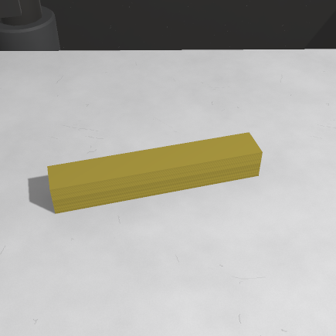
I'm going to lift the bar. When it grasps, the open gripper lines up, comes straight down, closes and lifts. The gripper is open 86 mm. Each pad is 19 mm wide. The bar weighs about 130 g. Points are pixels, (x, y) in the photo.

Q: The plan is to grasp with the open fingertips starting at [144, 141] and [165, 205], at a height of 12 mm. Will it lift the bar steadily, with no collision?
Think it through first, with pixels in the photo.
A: Way in: clear.
The fingers overlap it by 15 mm from their tips.
Width at the pads: 28 mm
Once gripped, the pads press on it head-on.
Weight: about 130 g
Center of mass: [156, 171], 2 mm horizontally from the middle of where it's gripped
The pads can hold that.
Answer: Yes.
